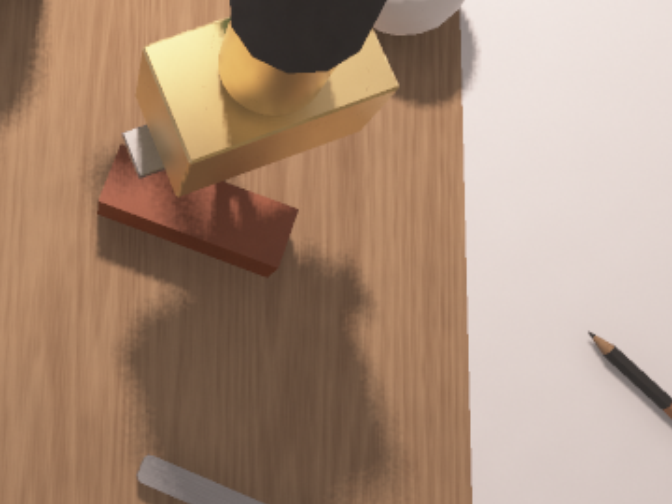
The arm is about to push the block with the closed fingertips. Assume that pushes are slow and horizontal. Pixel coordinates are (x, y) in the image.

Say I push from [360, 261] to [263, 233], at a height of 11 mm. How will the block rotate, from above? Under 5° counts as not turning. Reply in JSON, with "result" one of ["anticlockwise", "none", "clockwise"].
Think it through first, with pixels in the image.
In the image, it goes mostly left.
The center of mass is at [195, 211].
The push's line passes through the center of mass.
Pushing left, through the center of mass, slides it with almost no turn.
Answer: {"result": "none"}
